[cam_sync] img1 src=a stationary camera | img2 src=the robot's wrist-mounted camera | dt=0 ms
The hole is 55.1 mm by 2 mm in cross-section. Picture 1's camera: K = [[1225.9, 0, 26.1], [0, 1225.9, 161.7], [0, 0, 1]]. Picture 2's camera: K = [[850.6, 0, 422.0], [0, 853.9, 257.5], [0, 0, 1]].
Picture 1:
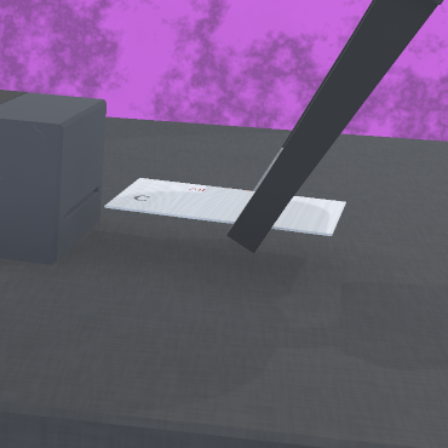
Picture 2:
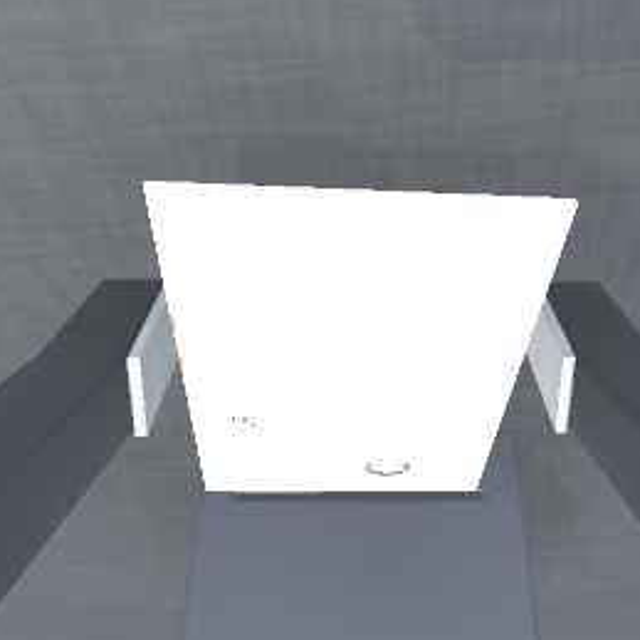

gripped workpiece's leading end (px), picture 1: [122, 192]
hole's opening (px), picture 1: [82, 203]
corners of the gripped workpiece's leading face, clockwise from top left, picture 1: [105, 204], [138, 178], [138, 180], [105, 206]
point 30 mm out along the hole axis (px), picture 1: [154, 211]
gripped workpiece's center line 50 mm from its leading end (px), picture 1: [245, 206]
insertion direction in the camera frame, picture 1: [-0.95, -0.10, 0.28]
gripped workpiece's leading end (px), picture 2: [343, 488]
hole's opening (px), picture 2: [360, 494]
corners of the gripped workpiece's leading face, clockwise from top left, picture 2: [214, 486], [468, 487], [468, 491], [213, 490]
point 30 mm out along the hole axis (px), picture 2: [361, 428]
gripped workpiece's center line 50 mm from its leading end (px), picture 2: [354, 351]
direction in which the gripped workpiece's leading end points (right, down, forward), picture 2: [-0.11, 0.64, 0.76]
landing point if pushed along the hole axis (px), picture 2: [343, 519]
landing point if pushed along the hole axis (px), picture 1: [85, 187]

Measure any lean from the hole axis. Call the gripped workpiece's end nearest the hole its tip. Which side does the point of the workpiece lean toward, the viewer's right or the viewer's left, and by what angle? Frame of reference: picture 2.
The viewer's left, 2°

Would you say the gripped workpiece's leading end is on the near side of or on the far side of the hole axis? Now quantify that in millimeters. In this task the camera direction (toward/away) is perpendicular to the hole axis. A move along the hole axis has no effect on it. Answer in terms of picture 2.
near side, 5.7 mm

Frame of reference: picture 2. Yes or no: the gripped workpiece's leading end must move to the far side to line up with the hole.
yes

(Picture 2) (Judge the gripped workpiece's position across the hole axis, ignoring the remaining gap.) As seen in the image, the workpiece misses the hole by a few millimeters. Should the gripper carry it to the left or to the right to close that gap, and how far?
To the right, 3.5 mm

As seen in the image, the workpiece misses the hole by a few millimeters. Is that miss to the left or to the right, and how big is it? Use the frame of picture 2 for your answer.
To the left, 3.5 mm
